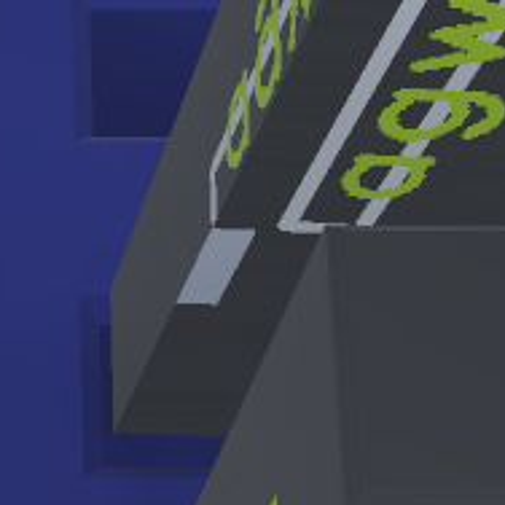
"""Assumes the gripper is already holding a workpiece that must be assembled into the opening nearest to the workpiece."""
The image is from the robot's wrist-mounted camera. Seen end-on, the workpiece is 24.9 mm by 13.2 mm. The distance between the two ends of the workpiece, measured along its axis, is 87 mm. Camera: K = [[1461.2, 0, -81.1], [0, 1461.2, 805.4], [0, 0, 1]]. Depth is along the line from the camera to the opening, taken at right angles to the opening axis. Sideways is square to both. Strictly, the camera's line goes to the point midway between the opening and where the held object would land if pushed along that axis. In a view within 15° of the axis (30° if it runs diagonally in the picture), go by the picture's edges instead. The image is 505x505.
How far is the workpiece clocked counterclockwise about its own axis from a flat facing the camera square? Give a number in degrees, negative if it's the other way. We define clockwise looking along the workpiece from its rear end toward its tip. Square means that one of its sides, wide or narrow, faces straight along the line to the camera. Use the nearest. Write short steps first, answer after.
Across its tip, its midline runs from (119, 365) to (381, 374)
Square to the camera, that would run from (138, 299) to (364, 440)
So it's rolled about 32° counterclockwise
Answer: 32
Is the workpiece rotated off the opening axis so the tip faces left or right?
Left
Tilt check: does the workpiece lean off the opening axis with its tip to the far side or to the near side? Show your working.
Tip at (251, 369)
30 mm back along its center line: (380, 167)
If it were straight, that would be at (353, 144)
The difference has a component of 10.3 px to the near side
At about 12.99 px/mm, that's 10.3 / 12.99 = 0.8 mm
Its rear end leans asin(0.8 / 30) = 2° that way, so its tip points to the far side
Answer: Far side
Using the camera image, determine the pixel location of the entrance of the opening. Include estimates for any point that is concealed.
(248, 385)
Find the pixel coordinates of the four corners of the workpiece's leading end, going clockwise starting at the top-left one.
(118, 303), (378, 312), (384, 436), (120, 428)
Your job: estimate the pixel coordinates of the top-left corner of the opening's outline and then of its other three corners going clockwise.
(101, 313), (386, 314), (397, 458), (106, 457)
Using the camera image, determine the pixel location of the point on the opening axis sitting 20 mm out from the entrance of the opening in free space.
(308, 253)
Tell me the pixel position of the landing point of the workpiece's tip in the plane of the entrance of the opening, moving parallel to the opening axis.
(244, 384)
